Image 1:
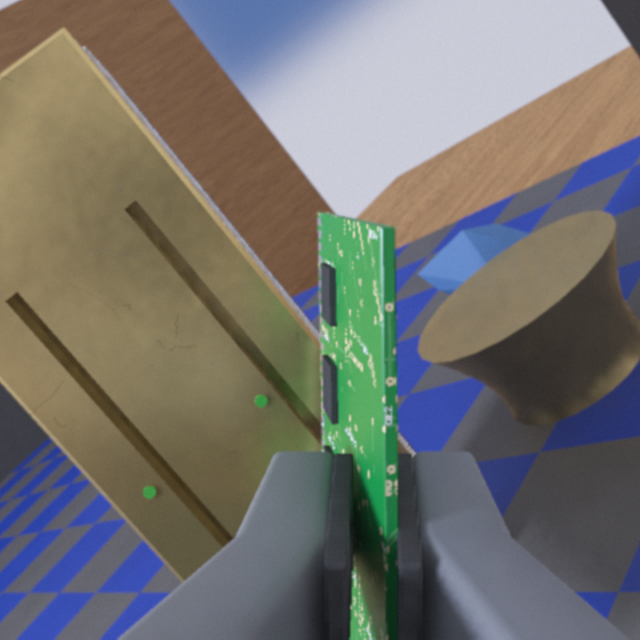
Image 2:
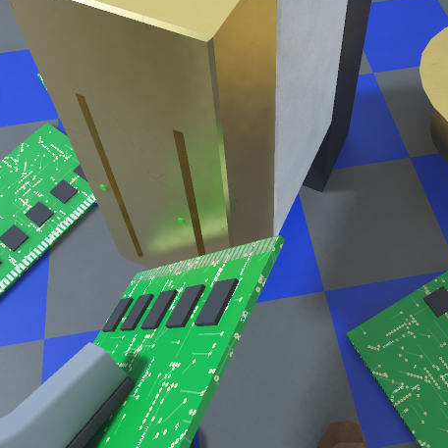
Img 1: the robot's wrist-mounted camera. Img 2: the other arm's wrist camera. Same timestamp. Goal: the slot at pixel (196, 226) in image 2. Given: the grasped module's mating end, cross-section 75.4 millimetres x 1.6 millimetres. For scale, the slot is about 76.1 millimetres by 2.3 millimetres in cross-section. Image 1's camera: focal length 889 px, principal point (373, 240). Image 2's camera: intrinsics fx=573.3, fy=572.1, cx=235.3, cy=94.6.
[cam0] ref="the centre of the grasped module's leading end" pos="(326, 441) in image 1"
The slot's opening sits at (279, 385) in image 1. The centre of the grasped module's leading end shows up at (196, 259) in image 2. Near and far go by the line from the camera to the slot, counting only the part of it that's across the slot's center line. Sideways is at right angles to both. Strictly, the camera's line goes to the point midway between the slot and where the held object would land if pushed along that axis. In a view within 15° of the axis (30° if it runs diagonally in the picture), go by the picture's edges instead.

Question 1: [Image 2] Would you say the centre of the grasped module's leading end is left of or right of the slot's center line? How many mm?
right, 3.8 mm
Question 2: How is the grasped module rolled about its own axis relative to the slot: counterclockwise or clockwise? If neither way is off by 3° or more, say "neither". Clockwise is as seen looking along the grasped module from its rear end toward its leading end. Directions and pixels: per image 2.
clockwise
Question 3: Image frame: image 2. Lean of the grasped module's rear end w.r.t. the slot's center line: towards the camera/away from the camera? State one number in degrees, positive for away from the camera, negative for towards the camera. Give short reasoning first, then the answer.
If it were straight, the grasped module would be seen about 71° from end-on
It's seen about 70° from end-on
Its rear end leans 71 - 70 = 1° towards the camera, so its leading end points away from the camera
=> -1
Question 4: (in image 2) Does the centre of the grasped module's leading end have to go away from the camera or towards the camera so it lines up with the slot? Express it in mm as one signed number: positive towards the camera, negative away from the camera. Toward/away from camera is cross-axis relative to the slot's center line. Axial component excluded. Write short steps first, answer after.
Image 2: leading end at (196, 259), slot at (196, 226)
Image 1: leading end at (326, 441), slot at (279, 385)
Let g be the gap along the axis, d the offset away from image 2's camera, and s the offset to the right in image 2
s ≈ 3.8 mm
In image 2 it looks 6.9 mm out along the axis: 0.93 g + 0.37 d - 0.01 s = 6.9
In image 1 it looks 11.5 mm out along the axis: 0.25 g + 0.97 d + 0.01 s = 11.5
Solving: g = 3.1 mm, d = 11.0 mm
=> 11.0
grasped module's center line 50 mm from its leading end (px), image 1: (387, 570)
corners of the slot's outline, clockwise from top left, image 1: (128, 213), (139, 204), (418, 541), (408, 550)
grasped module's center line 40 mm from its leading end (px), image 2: (106, 419)
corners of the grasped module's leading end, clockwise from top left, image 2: (138, 272), (275, 235), (281, 240), (142, 275)
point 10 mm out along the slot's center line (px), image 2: (175, 262)
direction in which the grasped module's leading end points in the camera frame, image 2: [0.43, -0.68, 0.59]
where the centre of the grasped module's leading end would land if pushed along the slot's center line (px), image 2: (201, 249)
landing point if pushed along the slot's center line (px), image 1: (324, 436)
